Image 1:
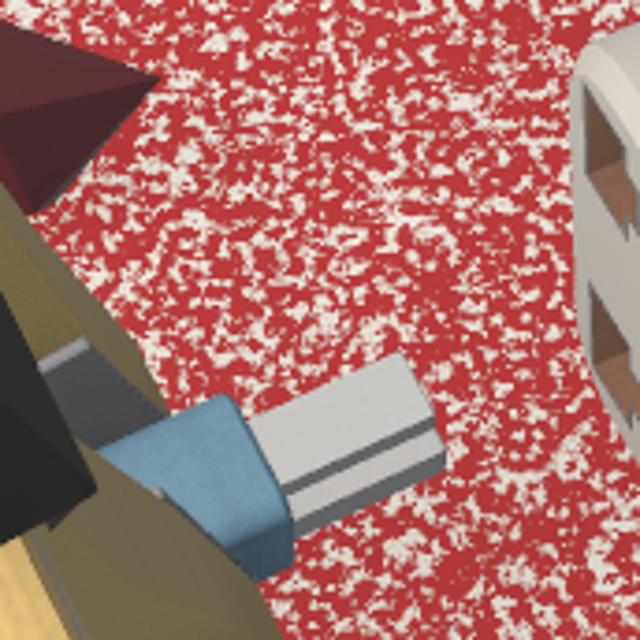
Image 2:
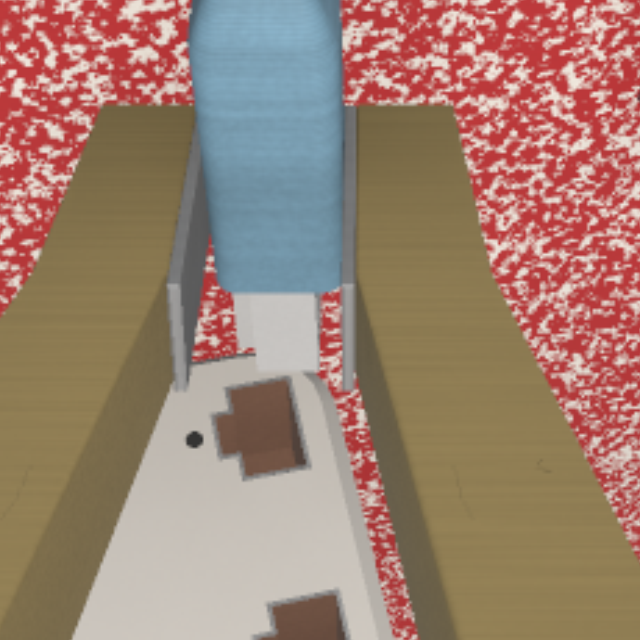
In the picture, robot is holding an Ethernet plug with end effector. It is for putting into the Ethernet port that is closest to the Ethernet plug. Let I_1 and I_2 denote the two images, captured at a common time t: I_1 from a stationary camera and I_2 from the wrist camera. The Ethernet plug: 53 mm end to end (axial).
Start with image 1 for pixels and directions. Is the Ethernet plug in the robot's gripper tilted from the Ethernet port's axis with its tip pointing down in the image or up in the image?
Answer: Up
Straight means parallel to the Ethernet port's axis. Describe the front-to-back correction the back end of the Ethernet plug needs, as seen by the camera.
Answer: Leaning toward the camera
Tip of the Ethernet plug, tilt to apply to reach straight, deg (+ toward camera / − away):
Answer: -2°
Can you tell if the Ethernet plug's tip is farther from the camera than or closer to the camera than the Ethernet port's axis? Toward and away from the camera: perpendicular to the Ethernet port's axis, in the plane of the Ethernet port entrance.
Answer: Farther
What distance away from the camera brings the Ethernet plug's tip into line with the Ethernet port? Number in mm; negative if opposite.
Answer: -3
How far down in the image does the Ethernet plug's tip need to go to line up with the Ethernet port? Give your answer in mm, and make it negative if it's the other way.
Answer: 3
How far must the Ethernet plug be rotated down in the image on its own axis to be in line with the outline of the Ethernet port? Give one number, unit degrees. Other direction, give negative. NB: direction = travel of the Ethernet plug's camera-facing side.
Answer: -12
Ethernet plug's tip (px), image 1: (418, 406)
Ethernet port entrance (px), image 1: (611, 356)
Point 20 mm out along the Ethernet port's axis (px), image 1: (404, 445)
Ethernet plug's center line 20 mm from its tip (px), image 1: (210, 502)
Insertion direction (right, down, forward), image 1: [0.89, -0.40, 0.22]
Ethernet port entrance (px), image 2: (267, 427)
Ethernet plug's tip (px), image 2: (290, 330)
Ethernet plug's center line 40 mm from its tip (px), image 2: (269, 57)
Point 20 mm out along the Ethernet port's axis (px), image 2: (257, 325)
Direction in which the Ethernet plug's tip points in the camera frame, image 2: [0.01, 0.69, 0.72]
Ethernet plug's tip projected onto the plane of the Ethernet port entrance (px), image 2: (295, 415)
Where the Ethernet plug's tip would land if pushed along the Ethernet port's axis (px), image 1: (592, 331)
